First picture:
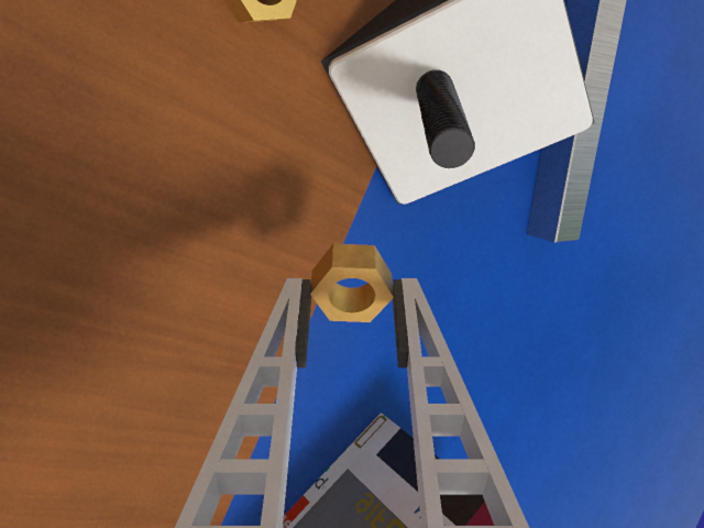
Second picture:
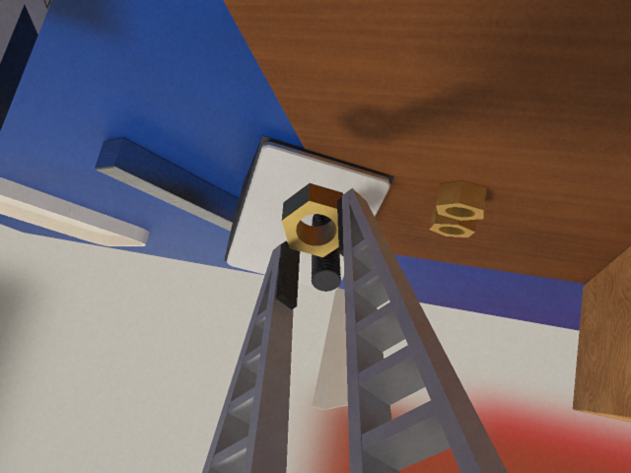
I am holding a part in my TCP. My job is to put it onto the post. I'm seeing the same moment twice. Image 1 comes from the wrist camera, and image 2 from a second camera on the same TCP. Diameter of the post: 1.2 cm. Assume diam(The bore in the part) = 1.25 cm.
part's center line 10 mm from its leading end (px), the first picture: (351, 295)
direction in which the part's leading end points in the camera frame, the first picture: [0.00, -0.63, 0.77]
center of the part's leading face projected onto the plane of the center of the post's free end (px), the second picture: (316, 193)
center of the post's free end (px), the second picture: (326, 281)

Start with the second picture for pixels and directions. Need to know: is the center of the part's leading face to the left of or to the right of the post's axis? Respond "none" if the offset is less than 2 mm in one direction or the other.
left

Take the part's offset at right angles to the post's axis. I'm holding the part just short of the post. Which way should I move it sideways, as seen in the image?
Right.
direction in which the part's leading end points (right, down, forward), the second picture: [0.00, -0.62, 0.78]
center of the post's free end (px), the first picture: (452, 149)

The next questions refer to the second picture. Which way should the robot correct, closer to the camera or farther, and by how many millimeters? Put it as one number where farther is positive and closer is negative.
+41 mm
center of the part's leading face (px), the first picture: (351, 271)
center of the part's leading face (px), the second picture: (316, 211)
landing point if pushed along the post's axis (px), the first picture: (351, 248)
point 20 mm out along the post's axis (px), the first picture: (464, 191)
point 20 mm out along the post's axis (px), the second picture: (326, 320)
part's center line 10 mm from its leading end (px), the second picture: (316, 229)

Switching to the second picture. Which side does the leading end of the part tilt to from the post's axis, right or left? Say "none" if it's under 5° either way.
none
